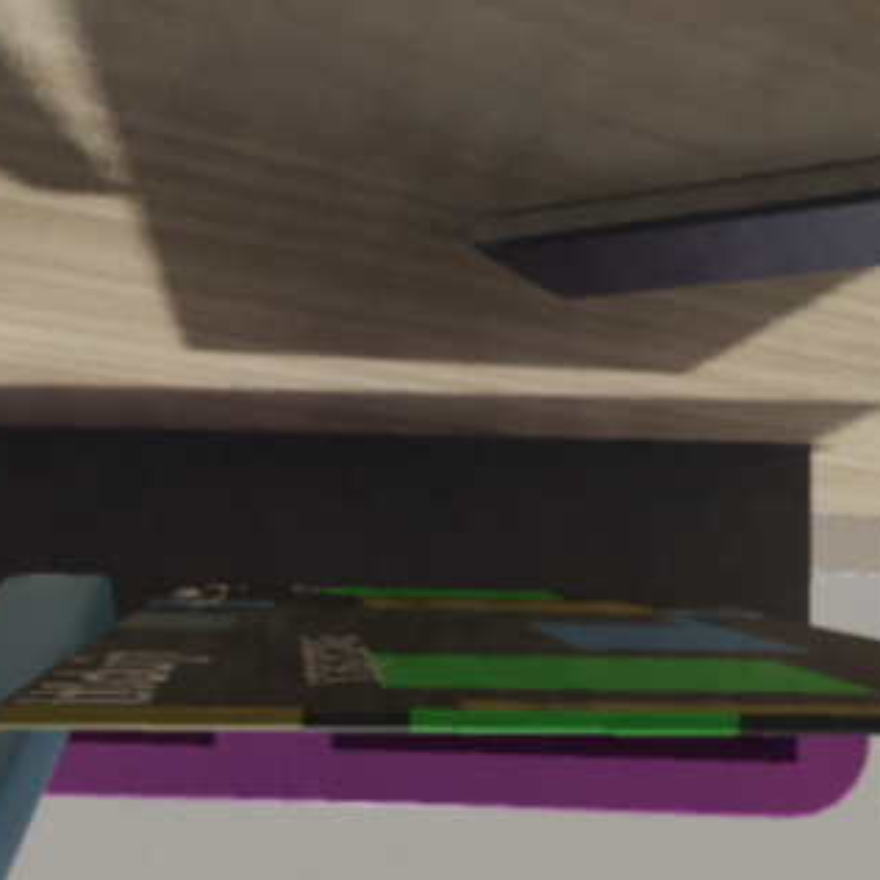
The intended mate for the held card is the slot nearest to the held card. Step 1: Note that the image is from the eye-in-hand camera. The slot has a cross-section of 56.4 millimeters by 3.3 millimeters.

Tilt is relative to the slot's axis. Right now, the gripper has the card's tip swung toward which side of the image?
Left

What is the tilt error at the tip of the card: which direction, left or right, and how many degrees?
Left, 8°

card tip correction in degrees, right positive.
8

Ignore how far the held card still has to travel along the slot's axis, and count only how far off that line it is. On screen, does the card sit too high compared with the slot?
Yes

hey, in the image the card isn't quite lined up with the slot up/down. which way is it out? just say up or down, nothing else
up

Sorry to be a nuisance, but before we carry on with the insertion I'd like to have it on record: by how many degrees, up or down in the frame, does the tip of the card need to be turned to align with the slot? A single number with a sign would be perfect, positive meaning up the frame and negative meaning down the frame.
-4°

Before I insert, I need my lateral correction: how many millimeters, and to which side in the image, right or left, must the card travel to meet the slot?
15.8 mm, right

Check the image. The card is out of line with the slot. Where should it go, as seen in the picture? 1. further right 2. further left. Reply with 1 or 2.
1

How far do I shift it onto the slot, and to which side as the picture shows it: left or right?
15.8 mm to the right
